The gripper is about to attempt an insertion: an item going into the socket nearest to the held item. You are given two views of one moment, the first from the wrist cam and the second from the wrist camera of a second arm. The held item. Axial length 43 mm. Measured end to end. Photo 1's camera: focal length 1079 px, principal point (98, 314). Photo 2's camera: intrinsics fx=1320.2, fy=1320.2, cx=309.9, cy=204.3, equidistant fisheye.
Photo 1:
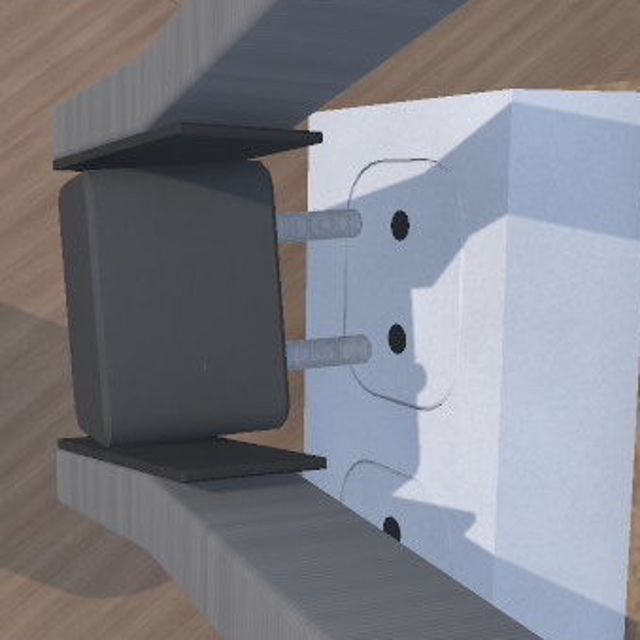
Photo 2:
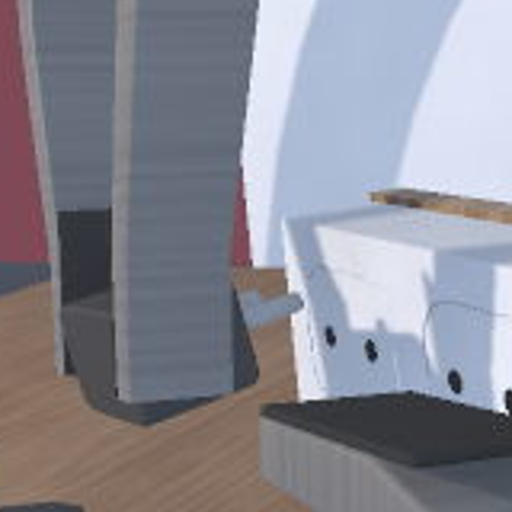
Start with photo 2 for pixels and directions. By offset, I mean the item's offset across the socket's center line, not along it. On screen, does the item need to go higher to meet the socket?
No
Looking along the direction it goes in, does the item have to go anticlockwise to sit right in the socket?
No
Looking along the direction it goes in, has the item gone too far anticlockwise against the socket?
Yes
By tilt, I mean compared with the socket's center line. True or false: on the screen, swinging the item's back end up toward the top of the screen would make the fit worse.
False
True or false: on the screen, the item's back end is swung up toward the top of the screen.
False
